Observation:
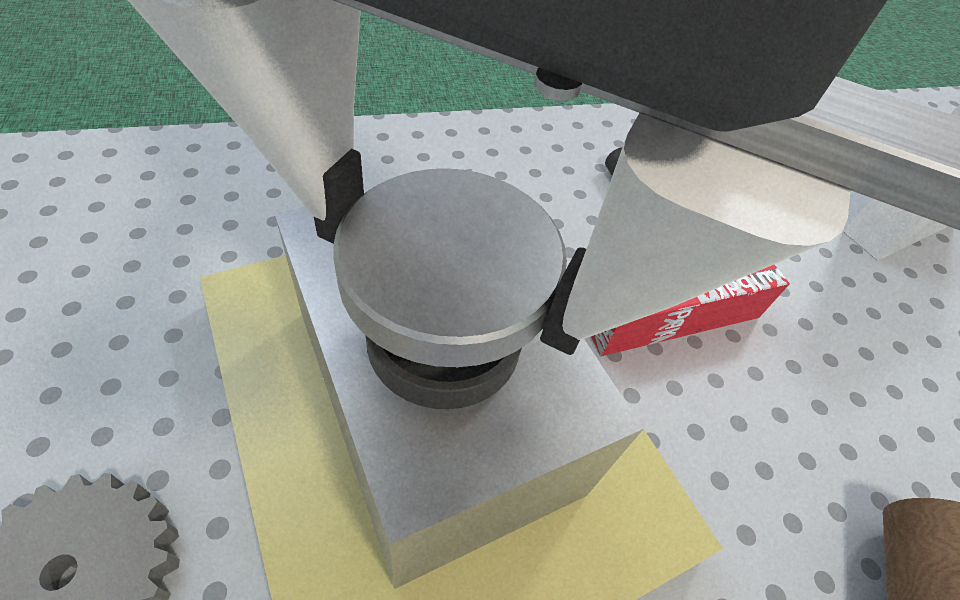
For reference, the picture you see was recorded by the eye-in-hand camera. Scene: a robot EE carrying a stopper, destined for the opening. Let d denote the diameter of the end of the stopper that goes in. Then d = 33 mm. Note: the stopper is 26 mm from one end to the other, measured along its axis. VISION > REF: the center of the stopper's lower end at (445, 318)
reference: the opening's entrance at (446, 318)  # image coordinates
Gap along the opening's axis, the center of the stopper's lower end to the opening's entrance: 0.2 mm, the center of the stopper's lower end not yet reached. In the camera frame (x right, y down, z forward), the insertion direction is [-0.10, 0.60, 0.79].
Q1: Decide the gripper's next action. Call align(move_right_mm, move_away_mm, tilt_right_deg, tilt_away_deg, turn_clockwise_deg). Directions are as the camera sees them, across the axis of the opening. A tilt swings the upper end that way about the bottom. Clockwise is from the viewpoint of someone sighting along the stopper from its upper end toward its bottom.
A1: align(0.2, 0.0, 0, 0, 0)
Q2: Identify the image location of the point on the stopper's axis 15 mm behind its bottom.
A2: (449, 278)
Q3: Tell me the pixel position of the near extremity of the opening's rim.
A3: (440, 381)
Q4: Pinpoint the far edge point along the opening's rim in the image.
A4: (451, 265)
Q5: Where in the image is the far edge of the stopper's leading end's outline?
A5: (449, 277)
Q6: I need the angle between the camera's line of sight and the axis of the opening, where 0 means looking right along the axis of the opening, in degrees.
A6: 35°
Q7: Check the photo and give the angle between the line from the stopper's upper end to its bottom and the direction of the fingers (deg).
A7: 0°
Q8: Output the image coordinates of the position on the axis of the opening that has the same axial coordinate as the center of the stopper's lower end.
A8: (446, 318)
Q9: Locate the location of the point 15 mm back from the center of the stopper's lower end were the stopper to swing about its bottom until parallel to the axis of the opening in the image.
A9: (449, 278)
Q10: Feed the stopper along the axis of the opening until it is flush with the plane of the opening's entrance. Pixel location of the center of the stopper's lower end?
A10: (445, 318)
